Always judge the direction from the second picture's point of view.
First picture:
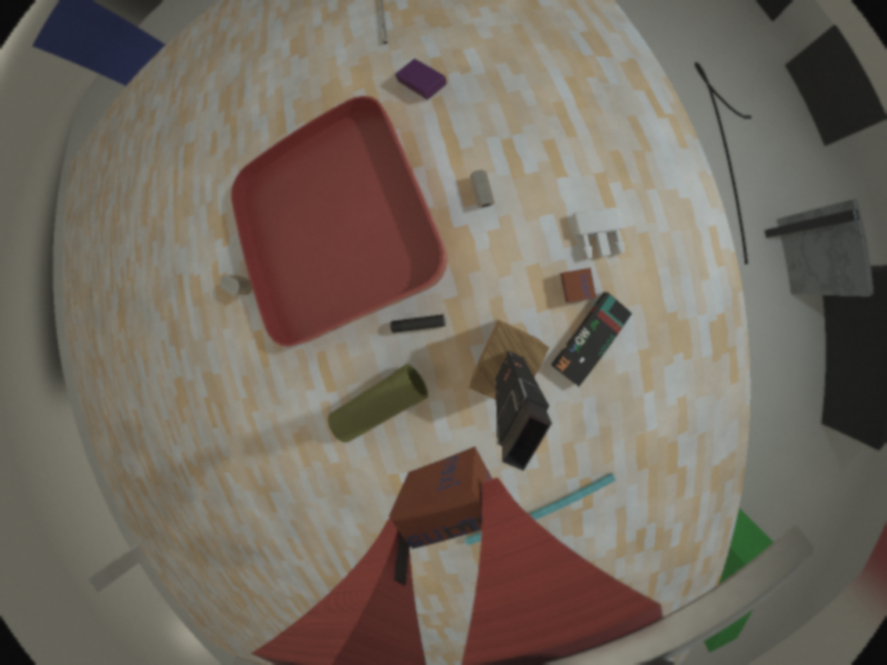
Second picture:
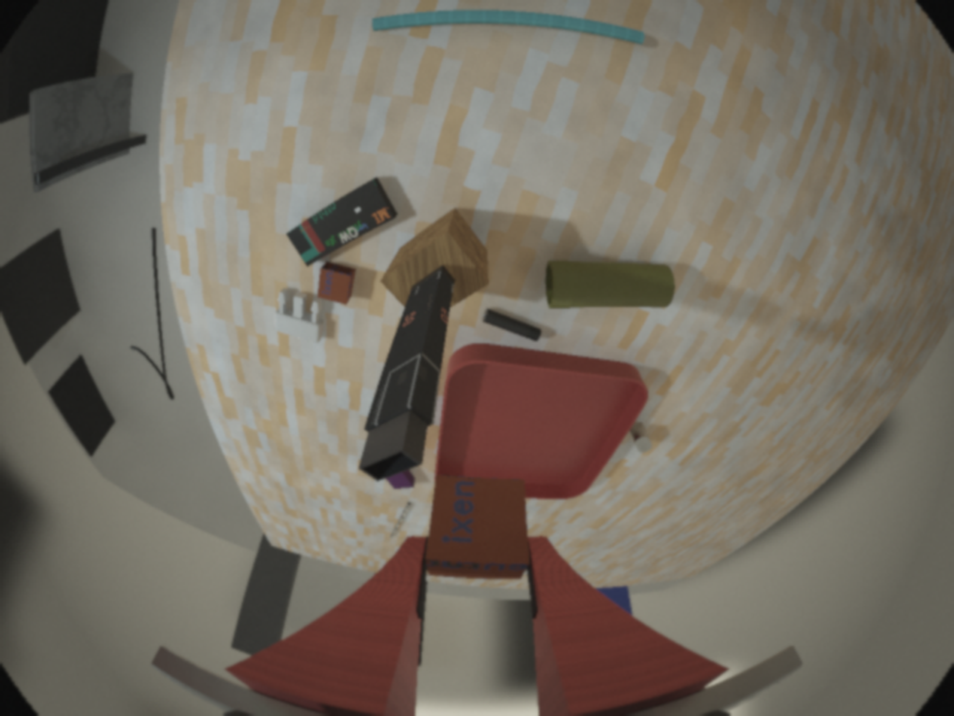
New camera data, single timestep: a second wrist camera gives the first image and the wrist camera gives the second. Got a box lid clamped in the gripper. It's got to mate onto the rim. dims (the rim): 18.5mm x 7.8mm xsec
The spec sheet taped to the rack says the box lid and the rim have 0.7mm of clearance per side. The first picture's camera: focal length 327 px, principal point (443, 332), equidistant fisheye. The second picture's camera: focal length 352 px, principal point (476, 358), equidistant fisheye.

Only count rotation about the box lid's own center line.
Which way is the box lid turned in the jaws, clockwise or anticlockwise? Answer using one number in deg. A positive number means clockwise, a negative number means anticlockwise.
3
